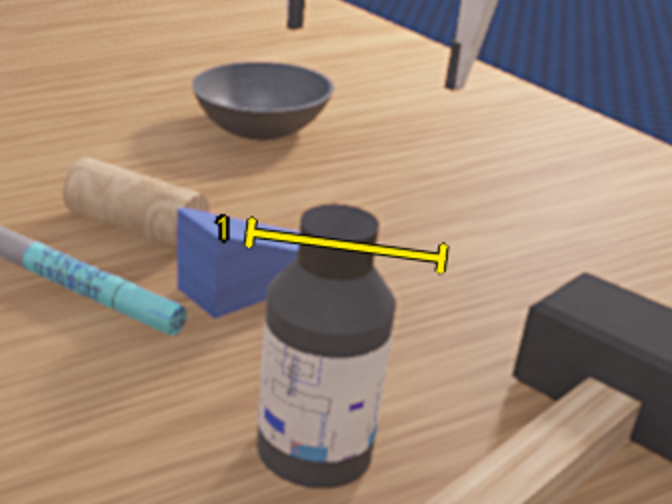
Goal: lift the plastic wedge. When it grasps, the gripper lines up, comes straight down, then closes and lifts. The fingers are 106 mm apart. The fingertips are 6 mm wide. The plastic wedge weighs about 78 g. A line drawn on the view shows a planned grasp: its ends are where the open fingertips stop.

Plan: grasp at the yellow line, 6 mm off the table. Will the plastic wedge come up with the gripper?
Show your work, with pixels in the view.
Open fingertips: (250, 232) and (441, 258)
Way in: clear.
The fingers overlap it by 6 mm from their tips.
They only catch its edge, so the first finger pushes it aside.
Answer: No
